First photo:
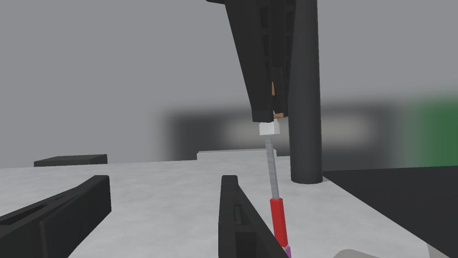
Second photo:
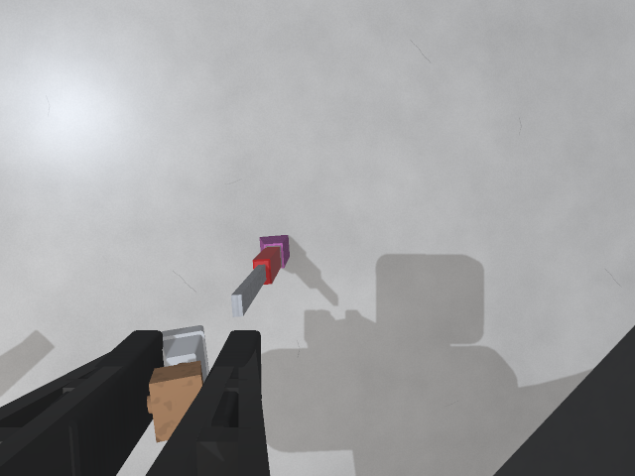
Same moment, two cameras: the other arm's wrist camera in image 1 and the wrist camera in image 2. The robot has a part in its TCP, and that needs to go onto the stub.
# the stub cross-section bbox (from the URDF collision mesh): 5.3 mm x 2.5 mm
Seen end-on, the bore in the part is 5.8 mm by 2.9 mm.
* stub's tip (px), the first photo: (268, 138)
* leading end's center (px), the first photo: (269, 134)
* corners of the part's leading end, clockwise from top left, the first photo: (259, 135), (274, 134), (280, 134), (265, 135)
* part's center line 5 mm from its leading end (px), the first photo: (269, 128)
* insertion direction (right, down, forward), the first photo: [0.15, 0.98, 0.16]
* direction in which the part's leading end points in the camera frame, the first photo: [0.06, 1.00, -0.08]
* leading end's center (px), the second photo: (185, 354)
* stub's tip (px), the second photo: (237, 305)
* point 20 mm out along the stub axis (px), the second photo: (220, 327)
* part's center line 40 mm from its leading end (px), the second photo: (178, 408)
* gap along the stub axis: 5.7 mm
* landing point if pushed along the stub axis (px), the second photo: (191, 347)
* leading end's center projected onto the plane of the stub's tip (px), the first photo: (270, 142)
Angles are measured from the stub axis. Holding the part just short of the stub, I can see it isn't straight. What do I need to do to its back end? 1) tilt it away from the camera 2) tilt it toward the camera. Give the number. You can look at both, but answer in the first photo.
2
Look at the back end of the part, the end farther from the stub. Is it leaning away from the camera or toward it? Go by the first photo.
Away
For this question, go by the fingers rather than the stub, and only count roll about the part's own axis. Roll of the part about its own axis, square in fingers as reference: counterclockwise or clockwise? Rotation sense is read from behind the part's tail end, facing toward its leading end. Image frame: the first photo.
counterclockwise
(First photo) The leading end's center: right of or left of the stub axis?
right
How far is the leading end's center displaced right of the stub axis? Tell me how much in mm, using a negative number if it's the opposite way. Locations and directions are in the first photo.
1.5
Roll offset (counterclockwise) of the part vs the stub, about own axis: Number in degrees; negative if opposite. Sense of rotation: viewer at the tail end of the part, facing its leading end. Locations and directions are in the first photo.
3
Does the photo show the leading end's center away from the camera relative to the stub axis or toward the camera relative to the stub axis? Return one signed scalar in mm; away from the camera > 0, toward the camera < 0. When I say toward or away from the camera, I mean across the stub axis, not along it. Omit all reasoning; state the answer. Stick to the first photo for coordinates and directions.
-15.0
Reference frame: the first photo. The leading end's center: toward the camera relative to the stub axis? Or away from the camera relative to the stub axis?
toward
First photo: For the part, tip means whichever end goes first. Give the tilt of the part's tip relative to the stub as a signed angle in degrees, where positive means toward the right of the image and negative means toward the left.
-3°
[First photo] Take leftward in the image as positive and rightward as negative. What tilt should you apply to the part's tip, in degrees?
-3°
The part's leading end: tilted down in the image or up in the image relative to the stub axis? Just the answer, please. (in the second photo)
down
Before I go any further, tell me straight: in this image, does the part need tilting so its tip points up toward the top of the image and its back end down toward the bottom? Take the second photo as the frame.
Yes
